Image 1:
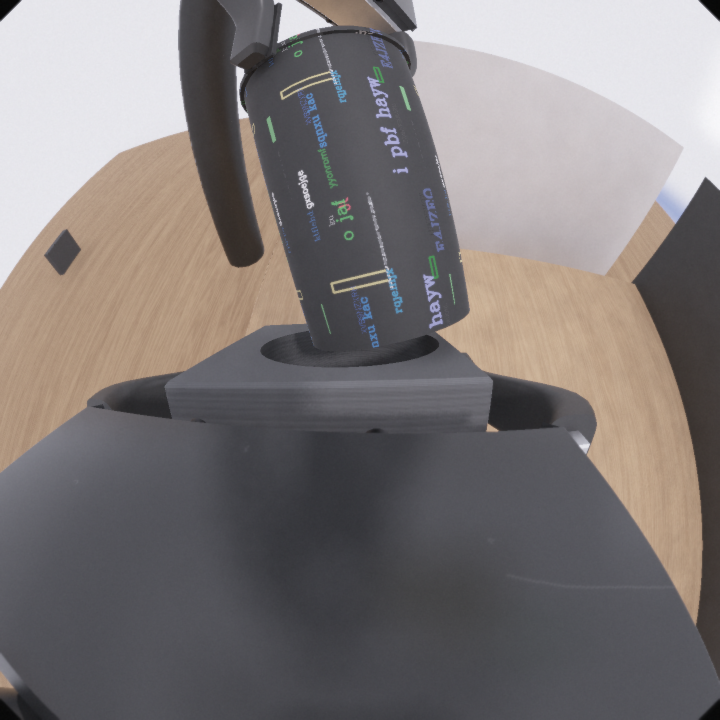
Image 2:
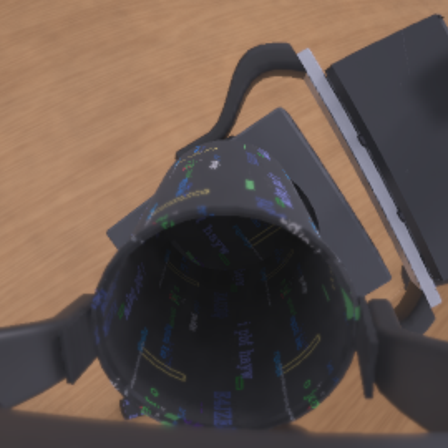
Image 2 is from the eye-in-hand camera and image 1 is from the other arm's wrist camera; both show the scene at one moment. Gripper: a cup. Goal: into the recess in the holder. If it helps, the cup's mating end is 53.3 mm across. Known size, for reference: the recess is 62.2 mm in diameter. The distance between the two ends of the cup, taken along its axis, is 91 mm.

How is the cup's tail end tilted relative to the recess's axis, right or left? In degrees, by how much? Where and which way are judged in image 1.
13 degrees left

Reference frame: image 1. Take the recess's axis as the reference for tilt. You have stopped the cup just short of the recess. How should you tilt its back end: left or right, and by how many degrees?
Right, 13°

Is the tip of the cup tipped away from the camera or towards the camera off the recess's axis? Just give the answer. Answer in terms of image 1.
Away

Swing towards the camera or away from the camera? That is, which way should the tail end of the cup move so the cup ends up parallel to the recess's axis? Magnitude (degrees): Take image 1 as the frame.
2 degrees away

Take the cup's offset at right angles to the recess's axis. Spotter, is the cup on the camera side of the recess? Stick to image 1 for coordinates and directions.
Yes

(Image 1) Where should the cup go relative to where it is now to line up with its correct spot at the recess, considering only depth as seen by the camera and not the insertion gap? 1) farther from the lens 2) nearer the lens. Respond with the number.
1
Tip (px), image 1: [390, 322]
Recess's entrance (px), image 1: [349, 341]
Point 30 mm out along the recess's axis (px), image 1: [346, 255]
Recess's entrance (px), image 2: [242, 239]
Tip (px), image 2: [226, 208]
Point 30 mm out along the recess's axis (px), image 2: [230, 258]
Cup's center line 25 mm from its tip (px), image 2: [226, 231]
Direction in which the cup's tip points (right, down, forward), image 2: [-0.04, -0.47, 0.88]
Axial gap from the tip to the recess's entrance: 7 mm
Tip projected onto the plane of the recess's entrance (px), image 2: [229, 205]
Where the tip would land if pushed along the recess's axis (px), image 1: [390, 342]

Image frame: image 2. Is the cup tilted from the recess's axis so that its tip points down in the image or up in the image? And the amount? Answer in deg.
9 degrees up

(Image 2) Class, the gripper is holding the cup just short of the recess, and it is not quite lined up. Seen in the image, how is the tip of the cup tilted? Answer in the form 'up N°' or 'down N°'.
up 9°
